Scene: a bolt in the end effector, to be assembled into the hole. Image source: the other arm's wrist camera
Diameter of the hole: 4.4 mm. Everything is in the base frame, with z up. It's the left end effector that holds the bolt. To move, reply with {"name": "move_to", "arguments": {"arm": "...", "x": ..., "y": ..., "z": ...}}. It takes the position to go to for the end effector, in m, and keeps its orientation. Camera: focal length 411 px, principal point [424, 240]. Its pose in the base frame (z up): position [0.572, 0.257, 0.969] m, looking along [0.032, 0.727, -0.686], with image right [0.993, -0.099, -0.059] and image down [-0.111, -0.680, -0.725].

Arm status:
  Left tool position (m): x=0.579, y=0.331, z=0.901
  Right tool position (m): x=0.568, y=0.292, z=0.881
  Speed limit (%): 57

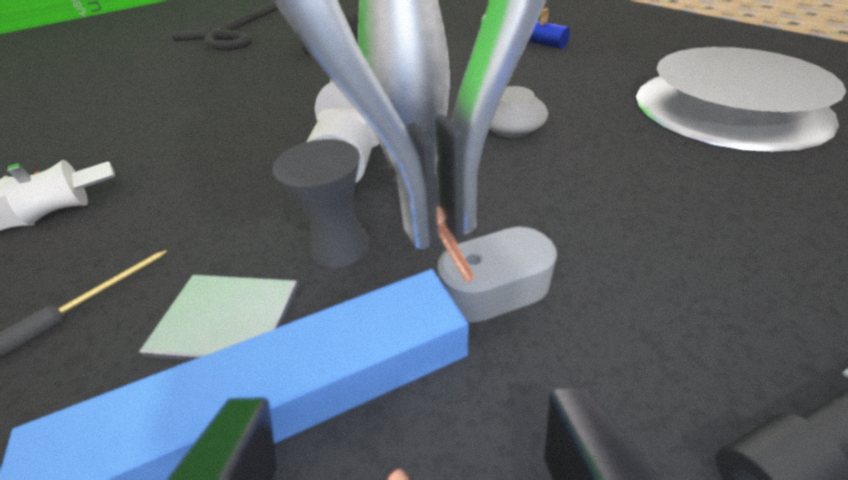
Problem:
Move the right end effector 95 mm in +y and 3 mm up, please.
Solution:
{"name": "move_to", "arguments": {"arm": "right", "x": 0.568, "y": 0.387, "z": 0.884}}

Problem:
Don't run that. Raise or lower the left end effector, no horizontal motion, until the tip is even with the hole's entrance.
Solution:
{"name": "move_to", "arguments": {"arm": "left", "x": 0.579, "y": 0.331, "z": 0.899}}
